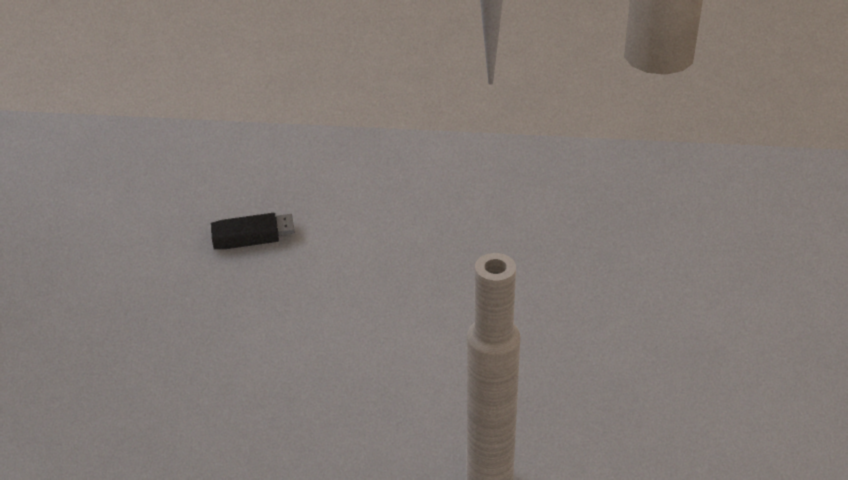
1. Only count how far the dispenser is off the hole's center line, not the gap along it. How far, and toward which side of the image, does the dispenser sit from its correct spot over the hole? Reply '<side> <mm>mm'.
left 2.9mm
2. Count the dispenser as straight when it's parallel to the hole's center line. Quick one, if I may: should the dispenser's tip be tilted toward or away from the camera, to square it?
Away
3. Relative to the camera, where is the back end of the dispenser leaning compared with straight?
Away from the camera
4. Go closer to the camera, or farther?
Closer.
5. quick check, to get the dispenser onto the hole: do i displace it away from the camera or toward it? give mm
toward the camera, 1.7 mm
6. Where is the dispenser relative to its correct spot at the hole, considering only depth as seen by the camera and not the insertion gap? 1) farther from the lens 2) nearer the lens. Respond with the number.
1
